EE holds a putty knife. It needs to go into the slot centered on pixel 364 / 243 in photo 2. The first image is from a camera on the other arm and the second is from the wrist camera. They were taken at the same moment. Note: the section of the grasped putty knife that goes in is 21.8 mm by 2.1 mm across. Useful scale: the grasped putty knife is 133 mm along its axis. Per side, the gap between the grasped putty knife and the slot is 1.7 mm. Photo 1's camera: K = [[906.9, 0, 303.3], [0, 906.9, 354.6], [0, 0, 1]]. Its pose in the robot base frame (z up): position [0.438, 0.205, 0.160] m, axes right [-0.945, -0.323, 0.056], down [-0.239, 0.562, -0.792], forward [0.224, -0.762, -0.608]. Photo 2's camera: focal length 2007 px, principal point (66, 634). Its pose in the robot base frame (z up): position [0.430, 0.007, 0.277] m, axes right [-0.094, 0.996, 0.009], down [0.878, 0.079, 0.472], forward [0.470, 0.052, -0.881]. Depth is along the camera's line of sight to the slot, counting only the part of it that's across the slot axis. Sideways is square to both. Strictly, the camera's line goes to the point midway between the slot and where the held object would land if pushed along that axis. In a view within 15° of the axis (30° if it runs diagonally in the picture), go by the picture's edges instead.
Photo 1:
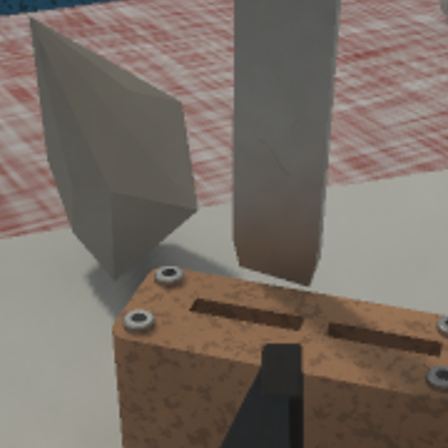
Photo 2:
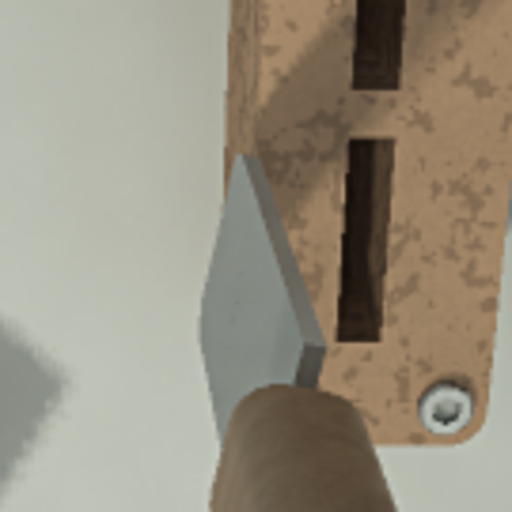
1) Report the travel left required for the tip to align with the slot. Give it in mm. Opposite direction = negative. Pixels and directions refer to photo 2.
-15.0
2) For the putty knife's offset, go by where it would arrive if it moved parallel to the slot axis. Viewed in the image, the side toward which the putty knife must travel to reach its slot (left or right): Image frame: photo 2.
Right
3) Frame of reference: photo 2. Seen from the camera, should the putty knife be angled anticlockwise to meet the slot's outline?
Yes
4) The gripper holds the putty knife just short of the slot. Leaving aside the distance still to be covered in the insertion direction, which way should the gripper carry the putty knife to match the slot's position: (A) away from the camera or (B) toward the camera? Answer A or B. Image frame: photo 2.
A
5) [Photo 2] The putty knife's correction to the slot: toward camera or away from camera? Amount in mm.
Away from camera, 8.2 mm.
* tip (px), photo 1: (274, 275)
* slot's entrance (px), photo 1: (246, 314)
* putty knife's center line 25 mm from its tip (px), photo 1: (278, 179)
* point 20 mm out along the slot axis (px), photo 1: (248, 235)
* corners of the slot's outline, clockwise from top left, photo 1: (196, 297), (305, 317), (299, 331), (188, 311)
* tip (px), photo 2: (223, 228)
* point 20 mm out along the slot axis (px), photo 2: (390, 296)
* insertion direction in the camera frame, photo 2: [-0.01, -0.47, 0.88]
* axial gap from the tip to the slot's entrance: 0.1 mm
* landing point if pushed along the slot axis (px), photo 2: (222, 228)
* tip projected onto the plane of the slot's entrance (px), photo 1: (274, 276)
